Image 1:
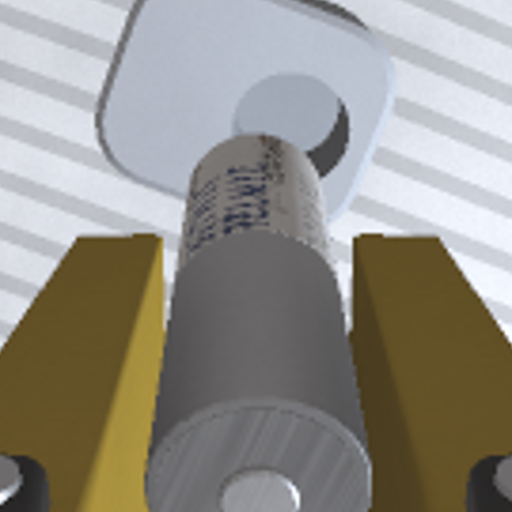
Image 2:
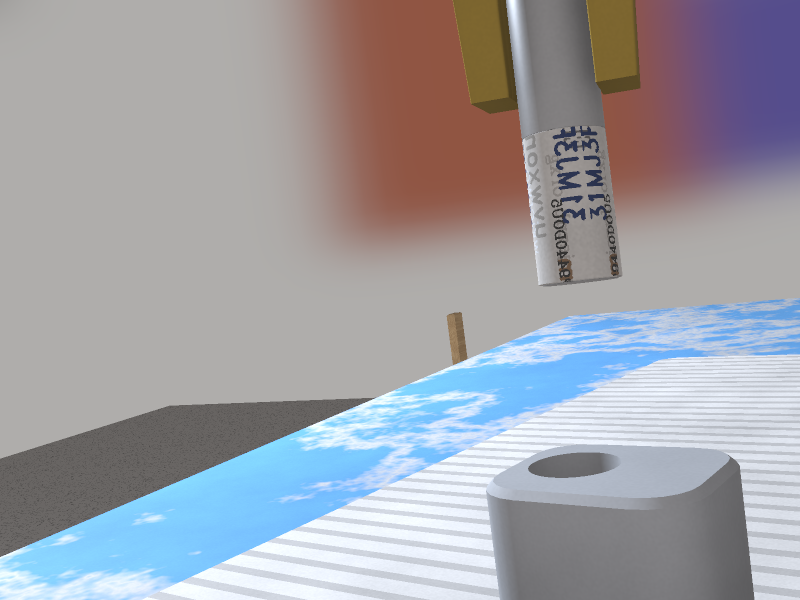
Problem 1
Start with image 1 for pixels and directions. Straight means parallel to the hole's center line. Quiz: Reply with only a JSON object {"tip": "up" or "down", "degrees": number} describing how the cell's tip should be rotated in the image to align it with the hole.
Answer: {"tip": "down", "degrees": 5.4}
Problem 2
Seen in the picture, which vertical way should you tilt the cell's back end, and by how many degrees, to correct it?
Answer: Up, 5.4°
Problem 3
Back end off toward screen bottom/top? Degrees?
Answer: Toward screen bottom, 5.4°
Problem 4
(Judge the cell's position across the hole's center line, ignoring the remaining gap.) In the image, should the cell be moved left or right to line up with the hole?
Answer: Right
